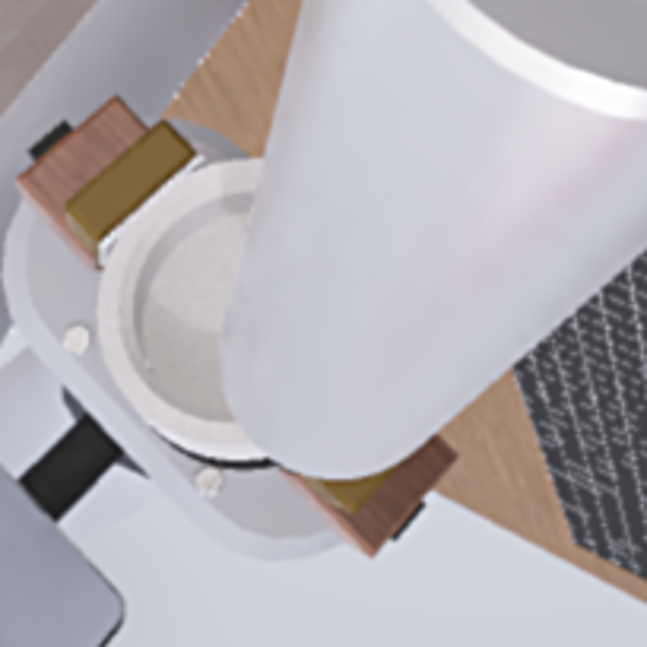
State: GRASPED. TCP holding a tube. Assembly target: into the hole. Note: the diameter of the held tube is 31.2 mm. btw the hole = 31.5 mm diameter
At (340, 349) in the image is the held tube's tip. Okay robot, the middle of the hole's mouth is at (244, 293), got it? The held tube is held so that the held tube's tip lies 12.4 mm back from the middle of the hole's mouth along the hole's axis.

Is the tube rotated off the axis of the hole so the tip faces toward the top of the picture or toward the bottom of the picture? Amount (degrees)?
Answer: 0 degrees
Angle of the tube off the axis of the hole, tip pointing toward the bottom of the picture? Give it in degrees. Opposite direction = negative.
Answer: 0
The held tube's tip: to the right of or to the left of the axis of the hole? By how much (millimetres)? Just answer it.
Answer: Right, 14.5 mm
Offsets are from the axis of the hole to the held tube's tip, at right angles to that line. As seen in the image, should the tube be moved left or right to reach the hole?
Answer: Left
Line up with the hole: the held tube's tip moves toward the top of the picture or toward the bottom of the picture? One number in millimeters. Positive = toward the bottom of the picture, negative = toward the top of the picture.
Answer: -10.3
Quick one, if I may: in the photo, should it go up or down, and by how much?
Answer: Up, 10.3 mm
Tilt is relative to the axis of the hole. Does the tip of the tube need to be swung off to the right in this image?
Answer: Yes.
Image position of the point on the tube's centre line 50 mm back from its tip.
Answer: (414, 227)
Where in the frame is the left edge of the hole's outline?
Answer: (131, 291)
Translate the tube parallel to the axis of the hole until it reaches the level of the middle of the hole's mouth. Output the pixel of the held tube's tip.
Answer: (342, 370)
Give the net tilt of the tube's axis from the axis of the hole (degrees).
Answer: 9 degrees
